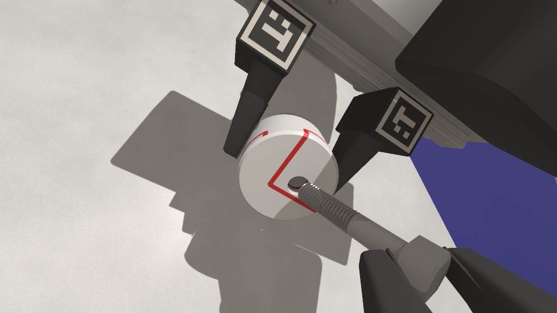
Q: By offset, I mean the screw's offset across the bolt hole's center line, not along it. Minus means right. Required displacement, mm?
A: 1.6 mm

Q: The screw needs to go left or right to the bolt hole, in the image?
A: Left

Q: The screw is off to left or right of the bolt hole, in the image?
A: Right

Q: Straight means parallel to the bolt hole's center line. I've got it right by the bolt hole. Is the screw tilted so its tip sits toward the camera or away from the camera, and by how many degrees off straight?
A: Tip toward the camera, 9.1°

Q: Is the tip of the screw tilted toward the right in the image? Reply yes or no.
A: no

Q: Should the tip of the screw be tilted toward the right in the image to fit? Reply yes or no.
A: yes

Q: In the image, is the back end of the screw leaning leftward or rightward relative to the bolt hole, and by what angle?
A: Rightward, 33.3°
